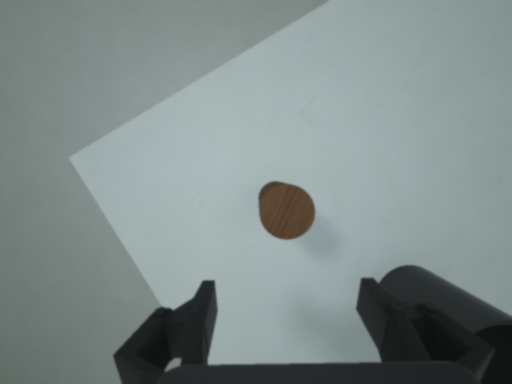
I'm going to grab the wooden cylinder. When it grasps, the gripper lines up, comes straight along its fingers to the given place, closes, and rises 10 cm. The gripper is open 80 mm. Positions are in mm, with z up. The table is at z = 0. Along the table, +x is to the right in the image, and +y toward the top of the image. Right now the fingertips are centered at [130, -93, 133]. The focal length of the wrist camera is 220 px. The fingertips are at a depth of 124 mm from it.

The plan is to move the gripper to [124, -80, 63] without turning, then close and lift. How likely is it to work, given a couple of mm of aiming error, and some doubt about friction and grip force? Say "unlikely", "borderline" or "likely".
unlikely

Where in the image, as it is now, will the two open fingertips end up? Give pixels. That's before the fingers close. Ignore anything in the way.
[223, 238] and [314, 236]

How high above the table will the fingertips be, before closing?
63 mm

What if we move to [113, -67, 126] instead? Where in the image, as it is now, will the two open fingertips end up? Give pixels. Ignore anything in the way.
[188, 247] and [324, 244]

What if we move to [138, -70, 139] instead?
[228, 259] and [379, 256]
